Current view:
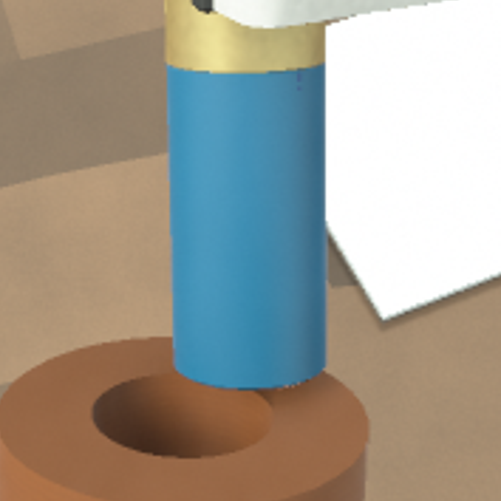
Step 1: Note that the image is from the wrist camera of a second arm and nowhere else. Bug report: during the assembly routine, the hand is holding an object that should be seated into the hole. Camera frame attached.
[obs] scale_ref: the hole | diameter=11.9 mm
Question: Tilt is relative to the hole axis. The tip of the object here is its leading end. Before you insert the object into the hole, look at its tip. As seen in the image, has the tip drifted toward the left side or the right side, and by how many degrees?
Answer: The right side, 3 degrees

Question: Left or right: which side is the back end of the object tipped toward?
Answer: Left

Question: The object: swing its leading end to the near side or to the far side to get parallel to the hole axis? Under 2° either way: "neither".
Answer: Far side

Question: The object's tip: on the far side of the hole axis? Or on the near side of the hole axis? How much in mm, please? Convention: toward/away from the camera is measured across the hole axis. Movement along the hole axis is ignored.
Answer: Far side, 6.2 mm

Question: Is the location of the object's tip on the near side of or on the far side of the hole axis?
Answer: Far side
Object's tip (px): (250, 366)
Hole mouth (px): (182, 413)
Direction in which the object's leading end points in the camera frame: [0.02, 0.97, 0.23]
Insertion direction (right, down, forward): [-0.03, 0.95, 0.32]

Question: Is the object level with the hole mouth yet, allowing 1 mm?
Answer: Yes
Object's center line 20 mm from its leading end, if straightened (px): (264, 83)
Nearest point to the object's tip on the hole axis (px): (183, 404)
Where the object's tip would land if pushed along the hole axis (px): (250, 375)
